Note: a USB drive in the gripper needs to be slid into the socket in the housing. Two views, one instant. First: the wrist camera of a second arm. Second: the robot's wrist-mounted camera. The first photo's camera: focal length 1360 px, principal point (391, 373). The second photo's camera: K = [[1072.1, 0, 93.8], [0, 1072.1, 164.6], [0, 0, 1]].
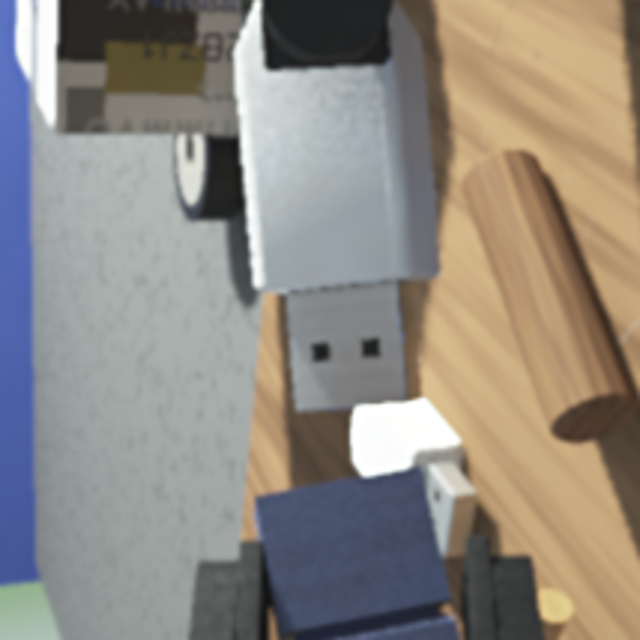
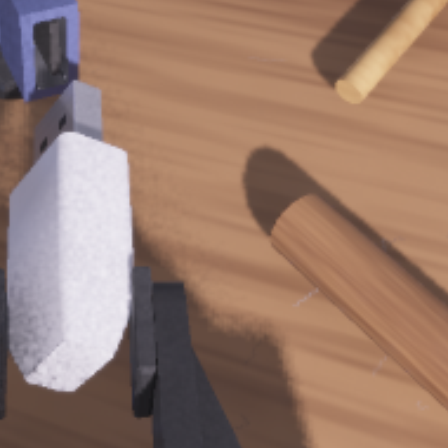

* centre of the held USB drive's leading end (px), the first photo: (359, 406)
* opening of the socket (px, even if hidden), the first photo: (335, 490)
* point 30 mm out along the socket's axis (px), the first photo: (277, 211)
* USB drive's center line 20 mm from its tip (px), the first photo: (342, 204)
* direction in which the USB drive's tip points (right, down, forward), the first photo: [0.08, 1.00, 0.03]
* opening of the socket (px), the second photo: (51, 54)
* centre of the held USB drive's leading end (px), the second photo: (66, 109)
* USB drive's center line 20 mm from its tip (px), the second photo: (67, 221)
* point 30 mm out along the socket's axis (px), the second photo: (125, 196)
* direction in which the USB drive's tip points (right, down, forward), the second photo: [-0.02, -0.77, 0.64]
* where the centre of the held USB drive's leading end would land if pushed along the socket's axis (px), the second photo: (49, 75)
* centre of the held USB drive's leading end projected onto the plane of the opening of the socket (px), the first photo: (375, 481)
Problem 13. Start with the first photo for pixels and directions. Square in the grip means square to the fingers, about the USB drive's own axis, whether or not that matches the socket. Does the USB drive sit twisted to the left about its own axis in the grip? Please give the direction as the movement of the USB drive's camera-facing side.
yes
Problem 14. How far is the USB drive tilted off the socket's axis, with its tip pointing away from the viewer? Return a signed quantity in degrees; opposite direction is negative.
17.9
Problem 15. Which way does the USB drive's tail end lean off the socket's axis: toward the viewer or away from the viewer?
toward
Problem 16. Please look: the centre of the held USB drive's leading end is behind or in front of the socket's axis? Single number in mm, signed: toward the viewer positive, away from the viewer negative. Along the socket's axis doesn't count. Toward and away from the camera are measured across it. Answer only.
0
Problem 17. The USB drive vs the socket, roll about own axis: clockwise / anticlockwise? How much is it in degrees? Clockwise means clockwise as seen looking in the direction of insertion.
clockwise, 29.5°
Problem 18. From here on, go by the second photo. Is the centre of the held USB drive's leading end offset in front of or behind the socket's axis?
behind
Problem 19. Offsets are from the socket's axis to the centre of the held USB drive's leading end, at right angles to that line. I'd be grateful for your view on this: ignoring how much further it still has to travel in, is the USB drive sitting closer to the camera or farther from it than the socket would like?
farther
